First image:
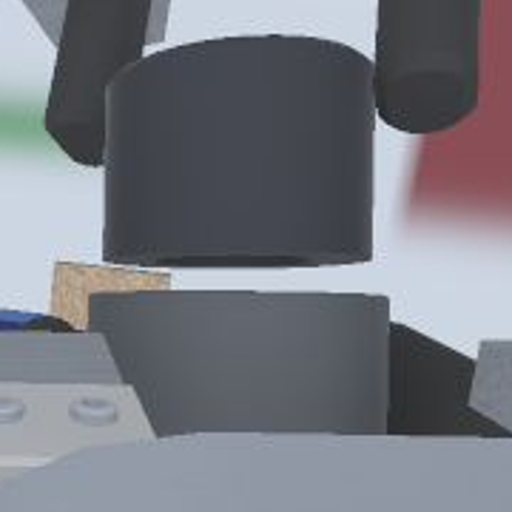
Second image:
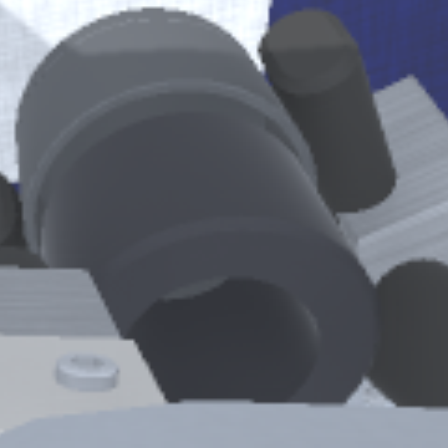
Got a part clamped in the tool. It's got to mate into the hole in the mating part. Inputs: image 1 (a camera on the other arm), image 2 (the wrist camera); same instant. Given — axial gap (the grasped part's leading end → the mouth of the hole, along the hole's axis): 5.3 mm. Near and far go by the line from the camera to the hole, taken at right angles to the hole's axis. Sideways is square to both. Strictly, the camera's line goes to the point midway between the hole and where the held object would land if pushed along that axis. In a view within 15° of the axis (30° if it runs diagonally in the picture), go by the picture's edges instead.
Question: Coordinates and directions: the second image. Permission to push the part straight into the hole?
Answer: Yes. It's lined up and straight, so guide it straight in.
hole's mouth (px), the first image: (229, 295)
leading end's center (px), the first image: (230, 261)
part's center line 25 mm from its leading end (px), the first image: (233, 101)
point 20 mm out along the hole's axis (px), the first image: (231, 166)
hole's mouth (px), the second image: (168, 215)
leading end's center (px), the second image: (175, 234)
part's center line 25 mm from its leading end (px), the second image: (211, 340)
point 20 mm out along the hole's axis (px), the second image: (195, 292)
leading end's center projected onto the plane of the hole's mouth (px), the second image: (168, 215)
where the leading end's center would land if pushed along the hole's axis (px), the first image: (229, 295)
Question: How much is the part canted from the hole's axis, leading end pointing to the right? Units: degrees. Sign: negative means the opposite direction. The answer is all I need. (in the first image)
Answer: 0
